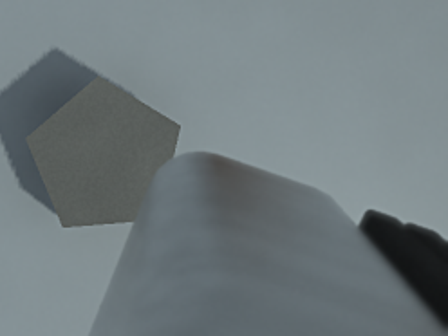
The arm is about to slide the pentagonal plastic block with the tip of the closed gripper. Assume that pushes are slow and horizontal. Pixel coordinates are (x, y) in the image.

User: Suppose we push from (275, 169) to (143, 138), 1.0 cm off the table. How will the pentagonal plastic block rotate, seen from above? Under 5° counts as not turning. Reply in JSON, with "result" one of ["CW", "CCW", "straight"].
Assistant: {"result": "CCW"}

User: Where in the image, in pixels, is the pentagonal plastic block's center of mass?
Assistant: (102, 155)

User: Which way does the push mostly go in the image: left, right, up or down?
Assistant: left
